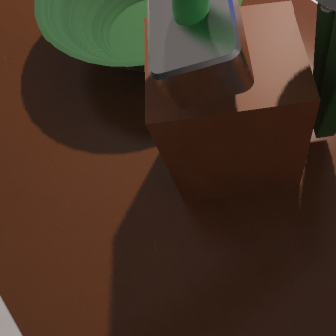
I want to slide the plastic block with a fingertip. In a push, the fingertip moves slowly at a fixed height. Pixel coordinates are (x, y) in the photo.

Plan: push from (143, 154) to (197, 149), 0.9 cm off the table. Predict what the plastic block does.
It slides along with almost no turn.
